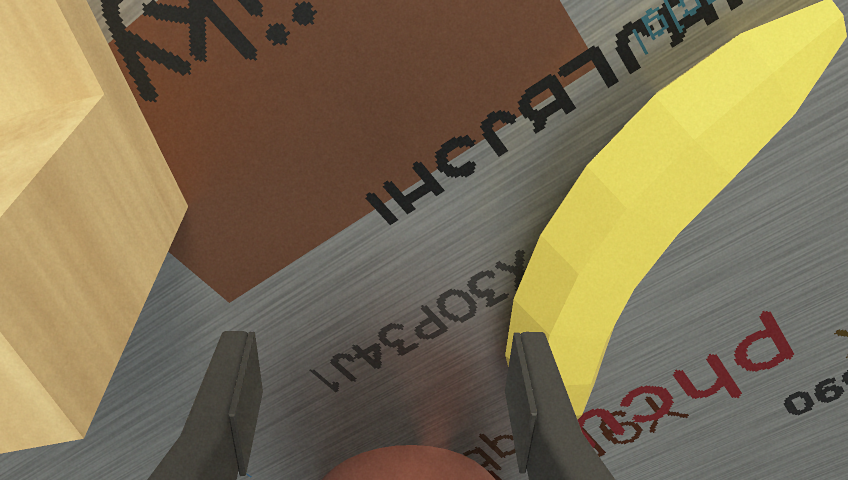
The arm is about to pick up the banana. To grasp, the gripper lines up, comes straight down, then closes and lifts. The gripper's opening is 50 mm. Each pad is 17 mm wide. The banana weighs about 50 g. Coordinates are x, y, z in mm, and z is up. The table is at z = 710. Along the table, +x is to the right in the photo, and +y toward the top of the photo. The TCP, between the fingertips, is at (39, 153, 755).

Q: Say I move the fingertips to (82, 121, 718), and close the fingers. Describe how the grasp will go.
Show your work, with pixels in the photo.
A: Open fingertips: (456, 343) and (637, 344)
Their height above the table: 8 mm
Way in: clear.
The fingers overlap it by 16 mm from their tips.
Width at the pads: 26 mm
Once gripped, the pads press on it head-on.
Weight: about 50 g
Center of mass: (613, 253), 34 mm horizontally from the middle of where it's gripped
The pads can hold that.
Answer: It's held firmly, and lifts cleanly.

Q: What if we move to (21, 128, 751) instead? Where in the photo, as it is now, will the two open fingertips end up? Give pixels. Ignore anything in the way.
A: (194, 432) and (418, 431)

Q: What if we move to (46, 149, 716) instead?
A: (315, 259) and (514, 261)

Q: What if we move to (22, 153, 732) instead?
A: (198, 291) and (420, 293)

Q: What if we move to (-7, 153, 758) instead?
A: (15, 378) and (276, 378)

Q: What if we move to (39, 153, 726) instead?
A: (278, 273) and (491, 274)

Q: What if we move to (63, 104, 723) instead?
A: (386, 404) and (563, 403)

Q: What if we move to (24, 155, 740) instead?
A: (198, 304) and (431, 305)
